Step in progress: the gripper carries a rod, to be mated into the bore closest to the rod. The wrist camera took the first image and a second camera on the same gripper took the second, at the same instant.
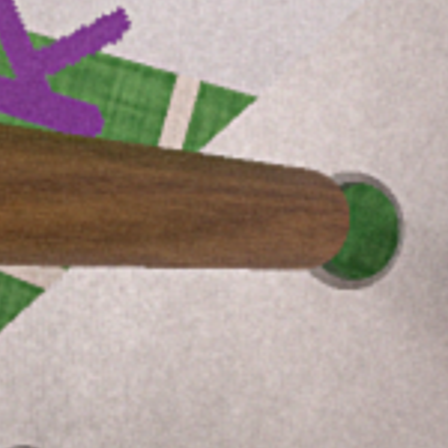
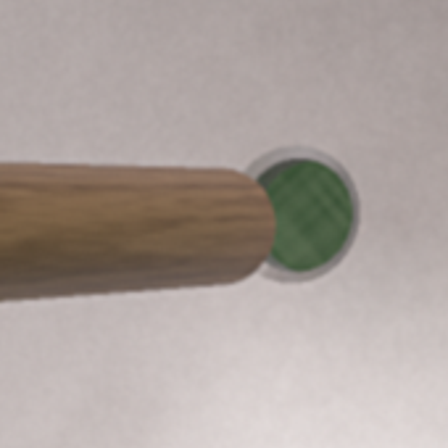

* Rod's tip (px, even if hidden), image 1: [303, 219]
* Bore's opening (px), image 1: [348, 230]
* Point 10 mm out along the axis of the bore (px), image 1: [304, 227]
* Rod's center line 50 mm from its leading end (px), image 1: [36, 197]
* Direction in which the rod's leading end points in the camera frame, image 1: [0.55, 0.02, 0.83]
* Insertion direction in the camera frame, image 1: [0.62, 0.03, 0.79]
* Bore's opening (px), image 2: [292, 214]
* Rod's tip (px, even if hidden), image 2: [223, 226]
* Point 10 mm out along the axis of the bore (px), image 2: [246, 207]
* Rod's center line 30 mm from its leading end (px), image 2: [28, 231]
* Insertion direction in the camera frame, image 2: [0.62, 0.03, 0.79]
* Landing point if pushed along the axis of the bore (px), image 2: [288, 234]
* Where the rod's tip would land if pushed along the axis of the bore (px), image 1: [363, 224]
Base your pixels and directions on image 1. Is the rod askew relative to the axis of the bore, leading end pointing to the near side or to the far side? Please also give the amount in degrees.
Far side, 5°
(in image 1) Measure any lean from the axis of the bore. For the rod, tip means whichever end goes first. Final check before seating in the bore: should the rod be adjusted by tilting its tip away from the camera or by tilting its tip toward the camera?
It should be adjusted by tilting its tip 5° toward the camera.
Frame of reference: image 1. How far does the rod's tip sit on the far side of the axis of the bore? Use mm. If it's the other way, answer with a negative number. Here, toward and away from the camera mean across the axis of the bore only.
-1.7
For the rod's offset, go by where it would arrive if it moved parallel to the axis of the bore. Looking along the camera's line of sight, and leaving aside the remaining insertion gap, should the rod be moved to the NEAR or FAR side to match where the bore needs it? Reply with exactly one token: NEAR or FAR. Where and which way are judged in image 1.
FAR
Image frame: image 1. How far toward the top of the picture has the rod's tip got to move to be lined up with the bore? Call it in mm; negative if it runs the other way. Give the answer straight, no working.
-0.8
